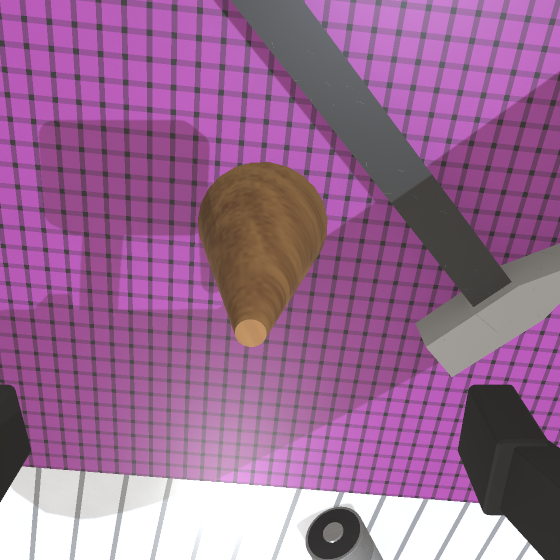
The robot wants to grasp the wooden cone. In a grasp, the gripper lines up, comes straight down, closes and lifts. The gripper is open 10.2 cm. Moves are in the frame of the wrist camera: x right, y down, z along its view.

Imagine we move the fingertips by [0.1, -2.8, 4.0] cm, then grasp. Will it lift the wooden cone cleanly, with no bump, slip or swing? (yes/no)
yes

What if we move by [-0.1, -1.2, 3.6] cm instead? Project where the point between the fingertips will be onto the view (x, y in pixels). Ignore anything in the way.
[247, 347]

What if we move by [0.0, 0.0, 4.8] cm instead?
[252, 380]

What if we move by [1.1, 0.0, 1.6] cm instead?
[290, 403]

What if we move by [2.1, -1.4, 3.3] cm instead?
[320, 343]

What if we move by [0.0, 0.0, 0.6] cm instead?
[244, 412]

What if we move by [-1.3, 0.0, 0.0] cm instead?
[187, 419]

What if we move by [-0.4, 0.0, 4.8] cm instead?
[241, 380]

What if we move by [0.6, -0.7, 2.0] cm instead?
[270, 374]
